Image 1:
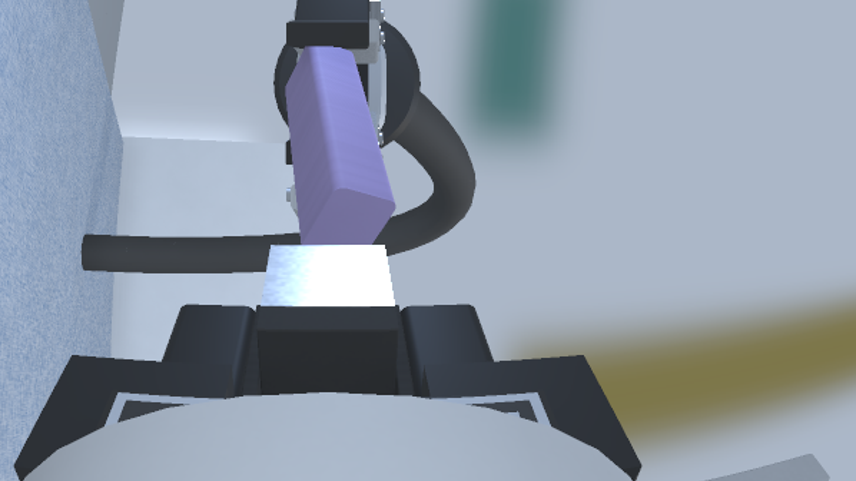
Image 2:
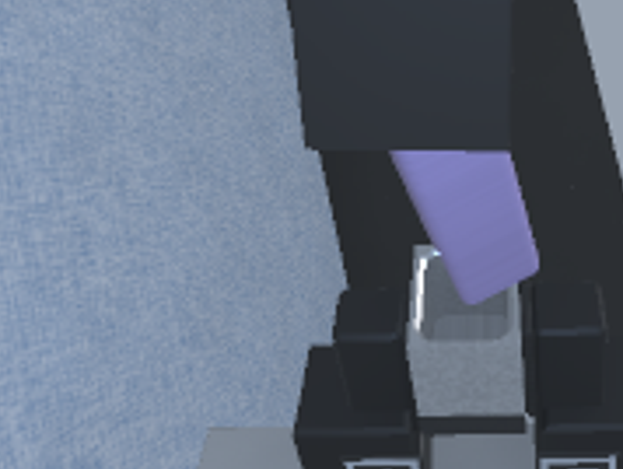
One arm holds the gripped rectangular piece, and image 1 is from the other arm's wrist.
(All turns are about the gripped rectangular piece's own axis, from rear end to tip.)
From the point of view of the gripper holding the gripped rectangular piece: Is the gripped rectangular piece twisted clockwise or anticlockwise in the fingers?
anticlockwise
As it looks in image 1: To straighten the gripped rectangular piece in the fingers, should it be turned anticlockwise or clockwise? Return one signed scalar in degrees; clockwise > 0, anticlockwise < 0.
-21
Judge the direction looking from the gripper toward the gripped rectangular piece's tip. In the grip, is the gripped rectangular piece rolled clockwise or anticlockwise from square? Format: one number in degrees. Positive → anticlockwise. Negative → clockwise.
21
